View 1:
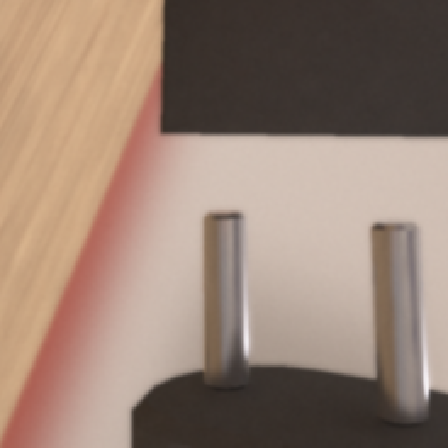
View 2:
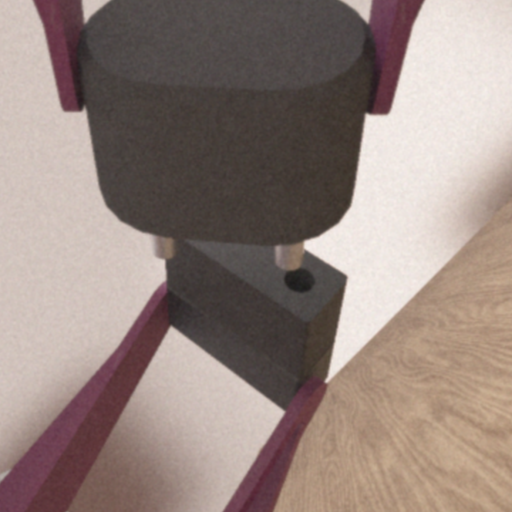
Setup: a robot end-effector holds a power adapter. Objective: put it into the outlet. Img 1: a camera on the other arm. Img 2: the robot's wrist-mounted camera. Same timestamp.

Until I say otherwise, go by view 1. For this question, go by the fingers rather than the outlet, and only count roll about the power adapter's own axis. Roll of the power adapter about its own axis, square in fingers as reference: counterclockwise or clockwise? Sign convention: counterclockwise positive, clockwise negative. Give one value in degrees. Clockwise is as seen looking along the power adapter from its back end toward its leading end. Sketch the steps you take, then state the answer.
Across its leading end, its midline runs from (208, 211) to (416, 223)
Square in the fingers, that would run from (214, 210) to (410, 224)
So it's rolled about 5° clockwise
So: -5
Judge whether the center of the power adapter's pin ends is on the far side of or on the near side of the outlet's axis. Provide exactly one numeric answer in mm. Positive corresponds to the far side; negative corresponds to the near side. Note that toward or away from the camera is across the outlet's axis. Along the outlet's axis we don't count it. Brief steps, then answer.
View 1: leading end at (304, 216), outlet at (313, 135)
View 2: leading end at (225, 255), outlet at (251, 249)
Let g be the gap along the axis, d the offset away from view 1's camera, and s the offset to the right in view 1
s ≈ -1.0 mm
In view 1 it looks 7.5 mm out along the axis: 1.0 g - 0.02 d = 7.5
In view 2 it looks -1.2 mm out along the axis: 0.61 g + 0.65 d + 0.45 s = -1.2
Solving: g = 7.3 mm, d = -8.0 mm
So: -8.0
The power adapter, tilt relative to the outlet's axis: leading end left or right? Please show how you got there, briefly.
Leading end at (304, 216)
10 mm back along its center line: (307, 329)
If it were straight, that would be at (304, 329)
The difference has a component of 3.0 px right
At about 10.96 px/mm, that's 3.0 / 10.96 = 0.3 mm
Its back end leans asin(0.3 / 10) = 2° that way, so its leading end points left
So: left
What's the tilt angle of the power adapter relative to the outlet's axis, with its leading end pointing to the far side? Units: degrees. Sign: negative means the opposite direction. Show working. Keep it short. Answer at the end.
Leading end at (304, 216)
10 mm back along its center line: (307, 329)
If it were straight, that would be at (304, 329)
The difference has a component of 0.0 px to the near side
At about 2.39 px/mm, that's 0.0 / 2.39 = 0.0 mm
Its back end leans asin(0.0 / 10) = 0° that way
So: 0
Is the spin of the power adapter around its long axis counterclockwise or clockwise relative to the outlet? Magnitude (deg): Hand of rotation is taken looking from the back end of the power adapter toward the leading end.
counterclockwise, 33°
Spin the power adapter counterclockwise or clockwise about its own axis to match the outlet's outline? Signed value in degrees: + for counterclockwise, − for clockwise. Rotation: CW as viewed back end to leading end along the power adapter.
-33
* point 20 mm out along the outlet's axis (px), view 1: (314, 341)
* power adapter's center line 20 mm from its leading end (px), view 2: (224, 164)
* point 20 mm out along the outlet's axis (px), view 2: (256, 166)
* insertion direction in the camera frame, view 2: [0.06, 0.71, 0.70]
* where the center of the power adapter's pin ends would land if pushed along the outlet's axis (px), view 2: (225, 283)
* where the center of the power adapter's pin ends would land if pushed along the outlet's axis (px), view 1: (303, 137)
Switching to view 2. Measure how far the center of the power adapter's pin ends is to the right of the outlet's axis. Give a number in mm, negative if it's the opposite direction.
-4.1
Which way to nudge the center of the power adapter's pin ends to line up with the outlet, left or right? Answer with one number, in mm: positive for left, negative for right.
-4.1
